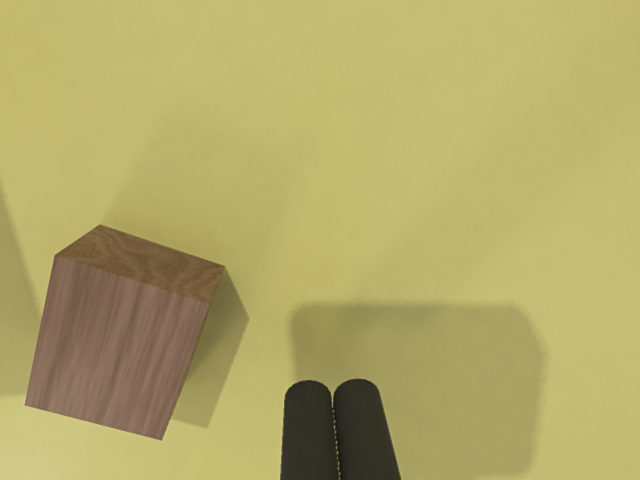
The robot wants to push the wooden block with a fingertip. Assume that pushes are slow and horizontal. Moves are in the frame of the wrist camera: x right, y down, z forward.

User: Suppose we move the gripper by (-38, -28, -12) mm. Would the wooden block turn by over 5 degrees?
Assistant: Yes

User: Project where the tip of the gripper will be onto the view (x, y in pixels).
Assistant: (119, 270)
